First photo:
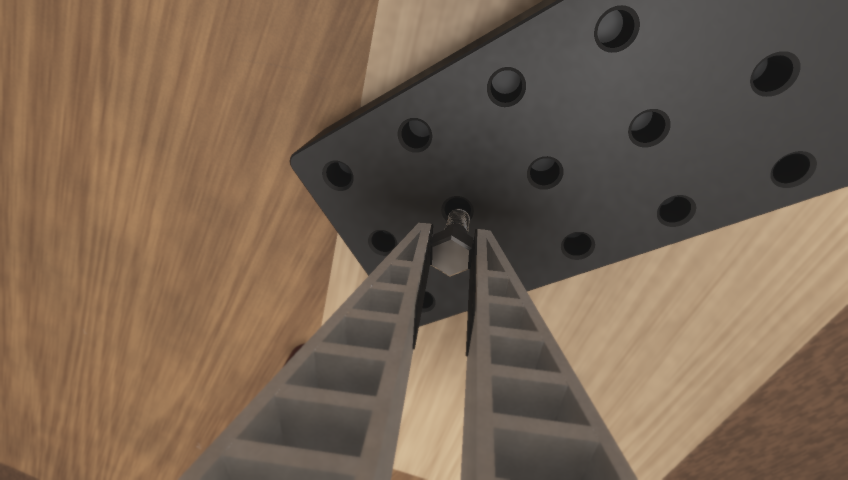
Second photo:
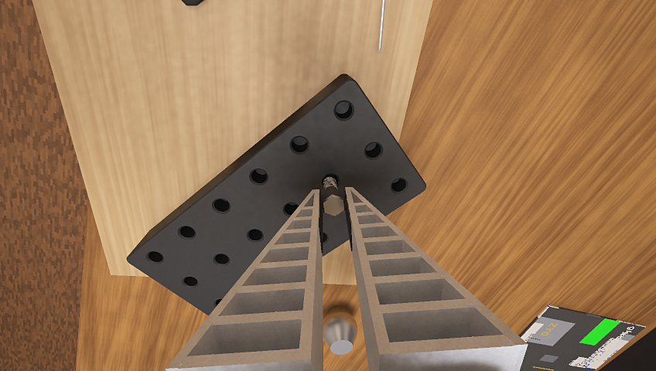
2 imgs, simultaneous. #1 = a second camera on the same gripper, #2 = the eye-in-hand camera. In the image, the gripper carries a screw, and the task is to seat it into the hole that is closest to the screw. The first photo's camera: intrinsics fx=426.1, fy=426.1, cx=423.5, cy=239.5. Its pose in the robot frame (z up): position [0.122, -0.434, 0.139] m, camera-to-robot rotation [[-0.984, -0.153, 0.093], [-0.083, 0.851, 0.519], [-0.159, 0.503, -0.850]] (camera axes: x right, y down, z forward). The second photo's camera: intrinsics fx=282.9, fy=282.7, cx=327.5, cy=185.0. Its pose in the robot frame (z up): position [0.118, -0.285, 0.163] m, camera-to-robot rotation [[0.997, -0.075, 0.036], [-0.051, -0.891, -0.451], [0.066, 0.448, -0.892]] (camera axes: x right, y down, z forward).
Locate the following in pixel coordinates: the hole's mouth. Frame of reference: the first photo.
(457, 210)
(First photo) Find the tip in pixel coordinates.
(459, 218)
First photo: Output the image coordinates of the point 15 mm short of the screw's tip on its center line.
(454, 238)
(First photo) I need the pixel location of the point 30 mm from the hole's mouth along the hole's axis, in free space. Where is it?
(448, 255)
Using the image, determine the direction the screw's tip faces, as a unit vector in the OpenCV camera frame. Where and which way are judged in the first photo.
[0.17, -0.47, 0.87]
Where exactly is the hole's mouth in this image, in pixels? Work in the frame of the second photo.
(331, 181)
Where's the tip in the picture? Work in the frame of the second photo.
(329, 182)
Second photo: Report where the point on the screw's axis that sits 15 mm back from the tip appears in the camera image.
(331, 194)
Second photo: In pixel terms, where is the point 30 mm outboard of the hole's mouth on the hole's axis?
(335, 205)
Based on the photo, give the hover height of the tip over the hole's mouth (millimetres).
3.1
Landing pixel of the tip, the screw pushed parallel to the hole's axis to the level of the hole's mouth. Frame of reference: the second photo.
(329, 179)
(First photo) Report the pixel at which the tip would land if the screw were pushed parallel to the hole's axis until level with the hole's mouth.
(459, 214)
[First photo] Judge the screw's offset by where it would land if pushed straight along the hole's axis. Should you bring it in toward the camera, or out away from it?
In toward the camera
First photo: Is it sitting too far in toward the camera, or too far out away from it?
Too far out away from it
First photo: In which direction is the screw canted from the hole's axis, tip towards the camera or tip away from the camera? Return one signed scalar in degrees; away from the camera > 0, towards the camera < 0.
2.3
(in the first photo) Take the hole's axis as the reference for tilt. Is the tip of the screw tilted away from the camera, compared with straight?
Yes
